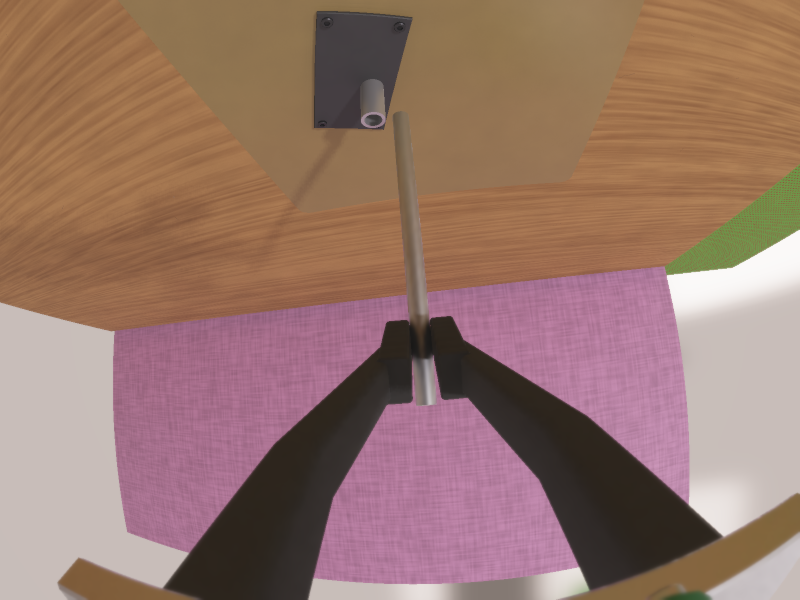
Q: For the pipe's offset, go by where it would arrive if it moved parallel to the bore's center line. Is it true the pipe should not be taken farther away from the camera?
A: No

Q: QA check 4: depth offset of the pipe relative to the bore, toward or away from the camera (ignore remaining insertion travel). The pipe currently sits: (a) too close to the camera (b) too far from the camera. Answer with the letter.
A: a

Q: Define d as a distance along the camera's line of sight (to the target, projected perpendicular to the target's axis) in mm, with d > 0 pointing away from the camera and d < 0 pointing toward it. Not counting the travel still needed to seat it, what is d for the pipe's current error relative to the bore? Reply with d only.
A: -13

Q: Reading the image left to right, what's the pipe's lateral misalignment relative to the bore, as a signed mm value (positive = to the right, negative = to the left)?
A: +14 mm

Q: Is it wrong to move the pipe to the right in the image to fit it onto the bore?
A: Yes
